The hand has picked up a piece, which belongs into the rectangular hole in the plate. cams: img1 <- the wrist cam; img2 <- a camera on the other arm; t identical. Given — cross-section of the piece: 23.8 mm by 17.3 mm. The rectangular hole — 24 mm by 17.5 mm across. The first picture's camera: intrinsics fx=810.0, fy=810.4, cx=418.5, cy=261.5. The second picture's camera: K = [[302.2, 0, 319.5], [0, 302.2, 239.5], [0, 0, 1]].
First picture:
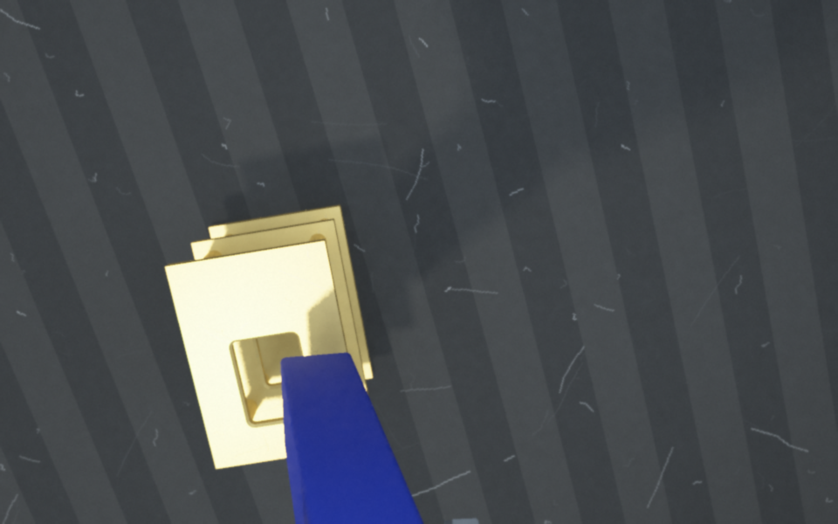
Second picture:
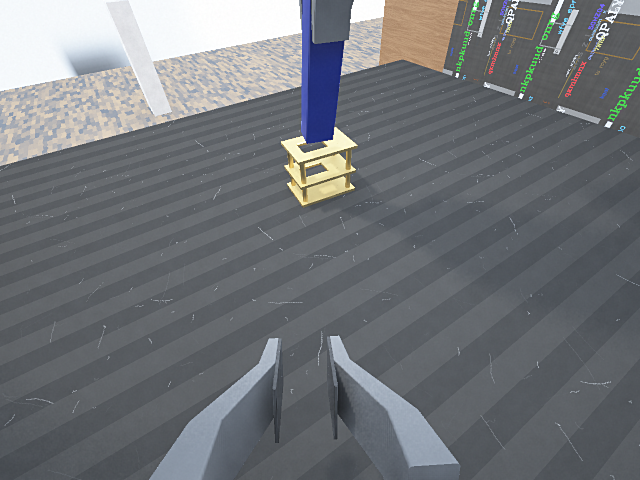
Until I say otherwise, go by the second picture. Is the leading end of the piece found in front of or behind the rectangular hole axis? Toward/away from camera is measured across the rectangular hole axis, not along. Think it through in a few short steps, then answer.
The second picture: tip at (317, 135), rectangular hole at (312, 145)
The first picture: tip at (317, 400), rectangular hole at (272, 380)
Let g be the gap along the axis, d the offset away from the second picture's camera, and s the offset to the right in the second picture
s ≈ 4.7 mm
In the second picture it looks 7.6 mm out along the axis: 0.88 g + 0.48 d = 7.6
In the first picture it looks 12.2 mm across the axis (right is positive): -0.99 d - 0.15 s = 12.2
Solving: g = 15.7 mm, d = -13.0 mm
Answer: In front

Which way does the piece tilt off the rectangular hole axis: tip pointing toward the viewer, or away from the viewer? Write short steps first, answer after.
Tip at (317, 135)
50 mm back along its center line: (320, 75)
If it were straight, that would be at (313, 70)
The difference has a component of 4.4 px toward the viewer
At about 0.47 px/mm, that's 4.4 / 0.47 = 9.4 mm
Its back end leans asin(9.4 / 50) = 11° that way, so its tip points away from the viewer
Answer: Away

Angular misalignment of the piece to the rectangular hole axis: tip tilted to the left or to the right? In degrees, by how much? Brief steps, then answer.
Tip at (317, 135)
50 mm back along its center line: (320, 75)
If it were straight, that would be at (313, 70)
The difference has a component of 6.4 px to the right
At about 1.4 px/mm, that's 6.4 / 1.4 = 4.6 mm
Its back end leans asin(4.6 / 50) = 5° that way, so its tip points to the left
Answer: Left, 5°

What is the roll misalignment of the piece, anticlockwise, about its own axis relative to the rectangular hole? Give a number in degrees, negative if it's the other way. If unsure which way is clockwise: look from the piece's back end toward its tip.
-9

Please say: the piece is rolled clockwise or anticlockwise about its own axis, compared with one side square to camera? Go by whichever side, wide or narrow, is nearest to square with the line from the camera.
Anticlockwise
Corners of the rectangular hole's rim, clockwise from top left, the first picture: (230, 343), (296, 333), (313, 416), (249, 426)
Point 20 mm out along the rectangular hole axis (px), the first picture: (259, 413)
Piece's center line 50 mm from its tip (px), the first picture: (344, 500)
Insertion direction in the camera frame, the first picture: [-0.01, -0.26, 0.97]
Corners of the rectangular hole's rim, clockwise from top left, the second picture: (296, 144), (319, 137), (328, 146), (304, 152)
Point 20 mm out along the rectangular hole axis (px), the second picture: (310, 123)
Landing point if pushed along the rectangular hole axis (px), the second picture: (317, 152)
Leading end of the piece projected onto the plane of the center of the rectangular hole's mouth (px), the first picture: (324, 375)
